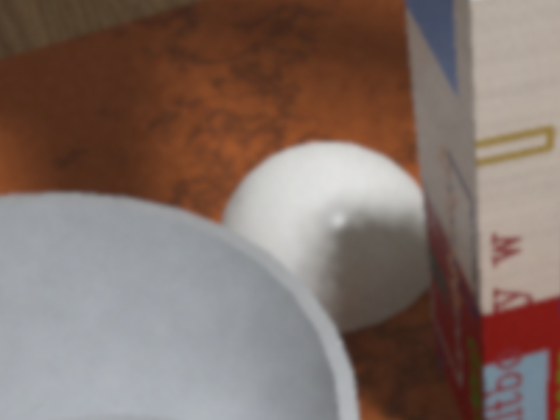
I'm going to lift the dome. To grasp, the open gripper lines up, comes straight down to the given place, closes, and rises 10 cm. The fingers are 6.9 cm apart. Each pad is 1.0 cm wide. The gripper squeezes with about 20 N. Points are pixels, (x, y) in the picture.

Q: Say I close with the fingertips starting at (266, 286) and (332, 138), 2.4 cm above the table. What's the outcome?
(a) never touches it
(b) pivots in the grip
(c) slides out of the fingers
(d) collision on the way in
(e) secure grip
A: c
